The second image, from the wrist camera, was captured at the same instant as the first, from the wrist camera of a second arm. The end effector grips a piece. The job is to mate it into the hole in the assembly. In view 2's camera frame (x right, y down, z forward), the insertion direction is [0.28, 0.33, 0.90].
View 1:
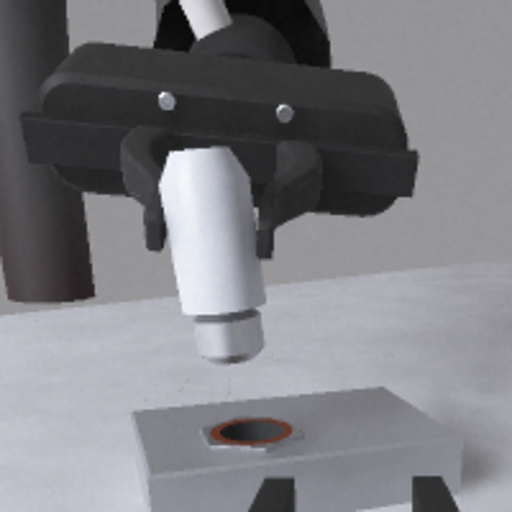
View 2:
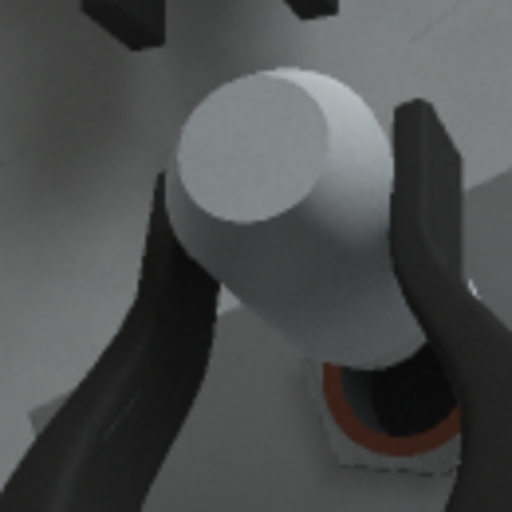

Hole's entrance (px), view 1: x=251, y=431
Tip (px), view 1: x=233, y=358
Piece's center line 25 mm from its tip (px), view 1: x=218, y=263
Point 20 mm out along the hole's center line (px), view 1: x=247, y=362
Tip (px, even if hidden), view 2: x=375, y=303
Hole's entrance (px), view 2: x=403, y=372
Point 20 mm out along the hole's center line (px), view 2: x=356, y=339
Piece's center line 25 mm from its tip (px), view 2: x=325, y=240
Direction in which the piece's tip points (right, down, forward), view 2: [0.19, 0.36, 0.91]
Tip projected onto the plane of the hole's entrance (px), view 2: x=425, y=343
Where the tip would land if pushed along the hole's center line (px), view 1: x=238, y=435
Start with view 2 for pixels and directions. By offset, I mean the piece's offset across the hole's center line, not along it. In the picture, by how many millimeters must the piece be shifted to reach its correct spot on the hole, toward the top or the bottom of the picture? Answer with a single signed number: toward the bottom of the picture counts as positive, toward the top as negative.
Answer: +4 mm
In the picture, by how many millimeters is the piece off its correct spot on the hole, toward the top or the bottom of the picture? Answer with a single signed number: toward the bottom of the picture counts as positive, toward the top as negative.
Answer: -4 mm
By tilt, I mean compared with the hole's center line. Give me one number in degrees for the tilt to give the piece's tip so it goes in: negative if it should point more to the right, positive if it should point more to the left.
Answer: -5.5°
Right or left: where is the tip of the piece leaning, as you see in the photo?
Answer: left
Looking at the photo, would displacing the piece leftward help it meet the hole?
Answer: Yes
